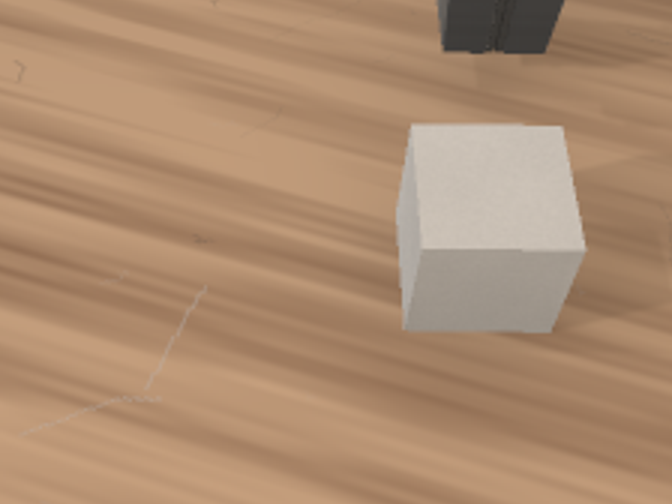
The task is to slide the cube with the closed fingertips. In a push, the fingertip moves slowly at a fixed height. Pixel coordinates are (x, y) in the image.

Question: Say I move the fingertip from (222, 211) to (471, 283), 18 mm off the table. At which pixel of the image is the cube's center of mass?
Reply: (481, 229)

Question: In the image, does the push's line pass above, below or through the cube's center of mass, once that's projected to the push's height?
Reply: Below it

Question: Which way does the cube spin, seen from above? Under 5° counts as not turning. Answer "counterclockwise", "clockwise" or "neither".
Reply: counterclockwise
